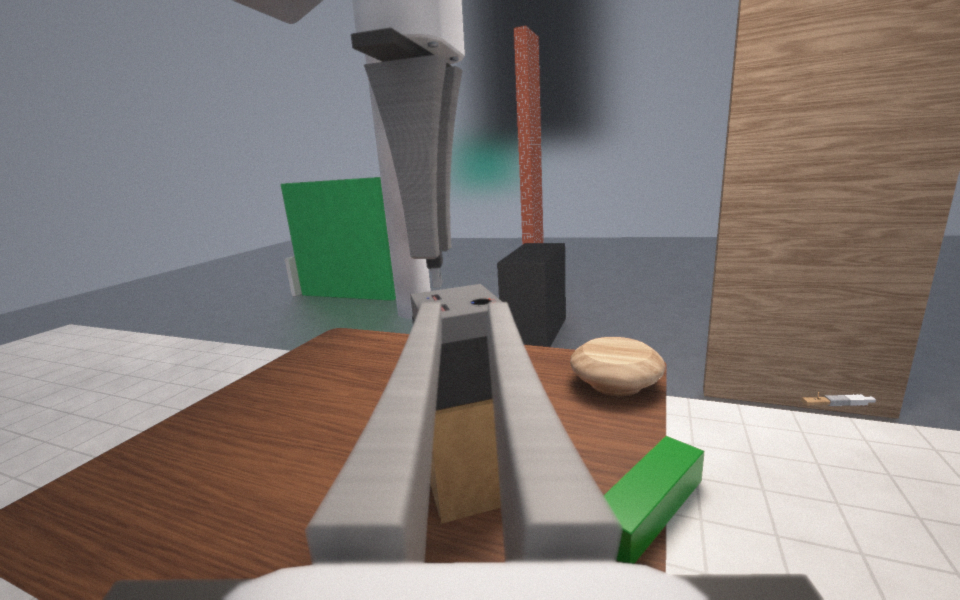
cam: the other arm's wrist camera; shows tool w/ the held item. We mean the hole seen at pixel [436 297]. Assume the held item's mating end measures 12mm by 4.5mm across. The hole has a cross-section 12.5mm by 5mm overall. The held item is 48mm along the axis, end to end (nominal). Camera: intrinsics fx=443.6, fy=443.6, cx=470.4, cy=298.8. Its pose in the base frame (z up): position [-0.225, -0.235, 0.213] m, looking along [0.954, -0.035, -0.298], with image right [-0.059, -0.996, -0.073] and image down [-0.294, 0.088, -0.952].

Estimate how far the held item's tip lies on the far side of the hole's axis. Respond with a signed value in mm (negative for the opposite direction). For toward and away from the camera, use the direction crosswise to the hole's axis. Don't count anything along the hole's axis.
-12
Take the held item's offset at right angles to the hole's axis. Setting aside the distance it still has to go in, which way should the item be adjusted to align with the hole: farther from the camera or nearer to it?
Farther
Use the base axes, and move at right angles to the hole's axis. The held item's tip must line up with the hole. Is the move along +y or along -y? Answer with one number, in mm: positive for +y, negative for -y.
2
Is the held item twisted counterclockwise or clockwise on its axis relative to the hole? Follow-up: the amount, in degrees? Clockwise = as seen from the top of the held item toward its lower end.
Clockwise, 17 deg
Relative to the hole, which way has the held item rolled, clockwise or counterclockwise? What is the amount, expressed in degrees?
Clockwise, 17 deg
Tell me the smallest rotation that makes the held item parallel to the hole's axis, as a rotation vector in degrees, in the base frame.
[2, 1, 0]
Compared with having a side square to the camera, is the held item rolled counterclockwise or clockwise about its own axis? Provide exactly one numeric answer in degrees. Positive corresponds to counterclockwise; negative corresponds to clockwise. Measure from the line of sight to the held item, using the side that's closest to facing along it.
-8
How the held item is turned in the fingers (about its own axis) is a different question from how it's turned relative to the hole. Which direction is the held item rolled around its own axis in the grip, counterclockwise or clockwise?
Counterclockwise
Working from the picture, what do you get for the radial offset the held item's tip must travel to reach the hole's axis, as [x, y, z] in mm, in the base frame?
[12.3, 2.1, 0.0]
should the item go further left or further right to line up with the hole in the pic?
further left
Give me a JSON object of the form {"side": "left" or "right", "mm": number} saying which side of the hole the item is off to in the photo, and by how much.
{"side": "right", "mm": 2}
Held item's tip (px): (437, 284)
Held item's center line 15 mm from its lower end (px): (434, 260)
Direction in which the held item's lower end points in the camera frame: [0.10, 0.95, 0.31]
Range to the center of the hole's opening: 28.1 cm
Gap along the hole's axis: 11 mm
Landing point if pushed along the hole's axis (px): (439, 302)
